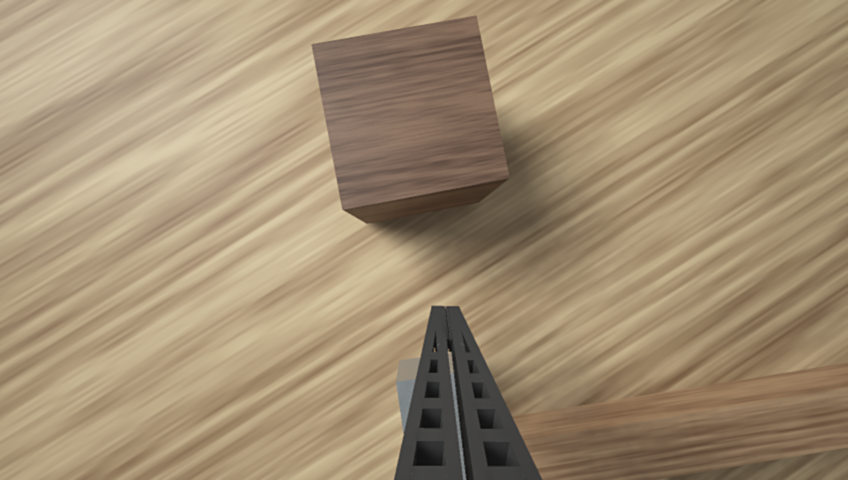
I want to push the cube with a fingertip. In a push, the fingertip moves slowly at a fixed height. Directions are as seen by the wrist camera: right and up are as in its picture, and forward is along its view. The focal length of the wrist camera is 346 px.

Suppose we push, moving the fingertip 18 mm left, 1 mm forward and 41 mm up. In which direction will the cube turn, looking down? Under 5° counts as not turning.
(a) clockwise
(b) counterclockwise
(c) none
a

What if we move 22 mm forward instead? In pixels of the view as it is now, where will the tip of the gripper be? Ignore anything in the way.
[441, 300]

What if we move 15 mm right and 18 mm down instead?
[488, 365]

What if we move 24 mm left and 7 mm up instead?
[374, 291]
